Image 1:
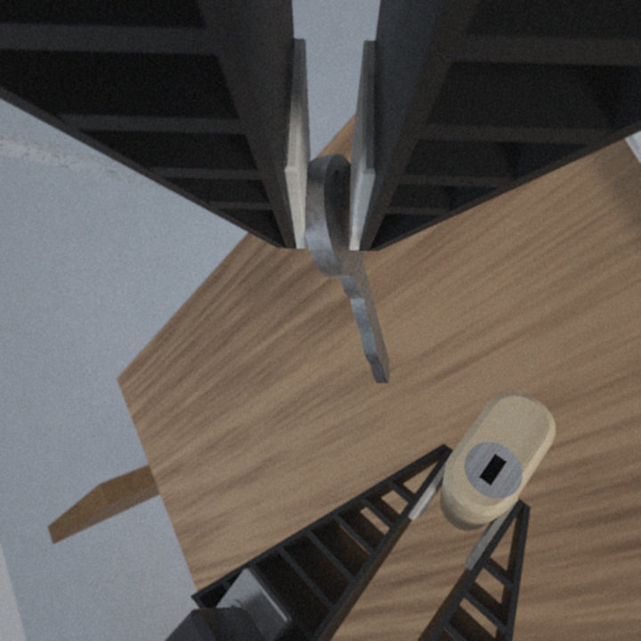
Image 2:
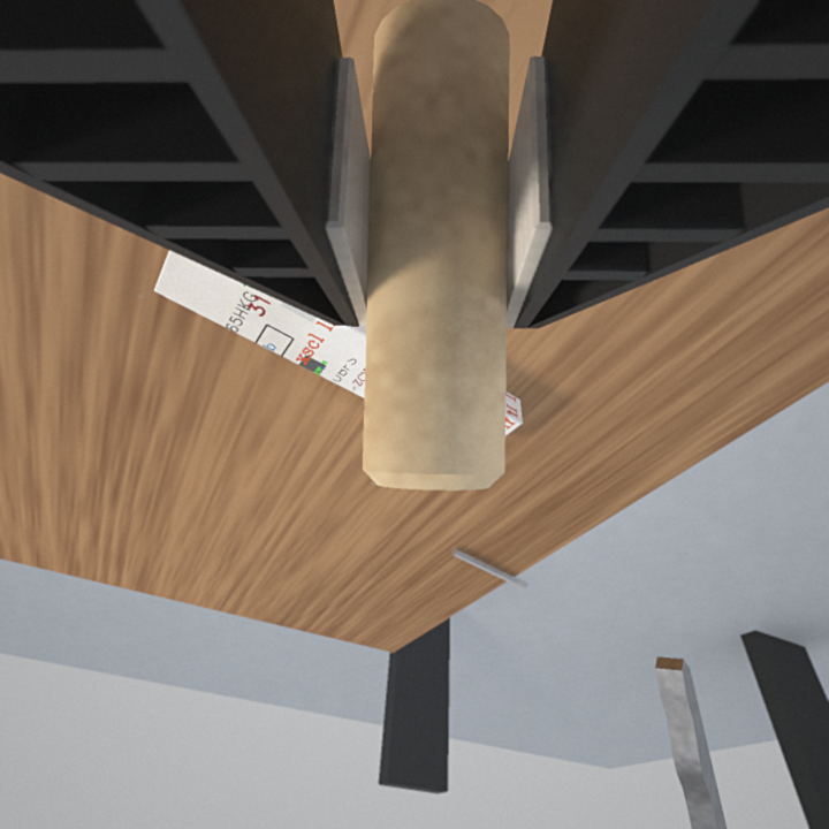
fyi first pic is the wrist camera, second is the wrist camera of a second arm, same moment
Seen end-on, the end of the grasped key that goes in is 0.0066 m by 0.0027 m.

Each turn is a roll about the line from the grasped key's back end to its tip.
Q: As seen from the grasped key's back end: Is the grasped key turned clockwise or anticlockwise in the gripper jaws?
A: Clockwise
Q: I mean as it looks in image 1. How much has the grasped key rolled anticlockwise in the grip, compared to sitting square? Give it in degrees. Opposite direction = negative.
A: -16
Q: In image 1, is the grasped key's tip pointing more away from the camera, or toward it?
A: Away
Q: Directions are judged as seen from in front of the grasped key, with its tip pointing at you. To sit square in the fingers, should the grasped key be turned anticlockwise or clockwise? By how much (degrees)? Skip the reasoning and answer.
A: 16 degrees clockwise
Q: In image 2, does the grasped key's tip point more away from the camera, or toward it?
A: Toward
